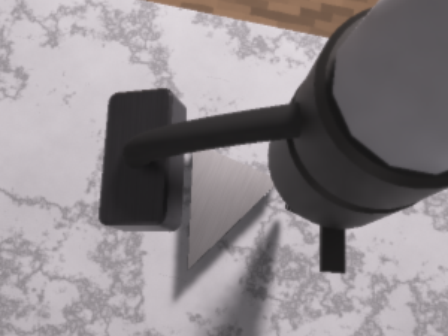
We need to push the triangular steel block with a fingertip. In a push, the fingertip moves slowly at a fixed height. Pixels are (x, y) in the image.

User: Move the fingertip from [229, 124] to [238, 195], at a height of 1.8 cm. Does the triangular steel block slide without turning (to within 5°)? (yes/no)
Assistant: no
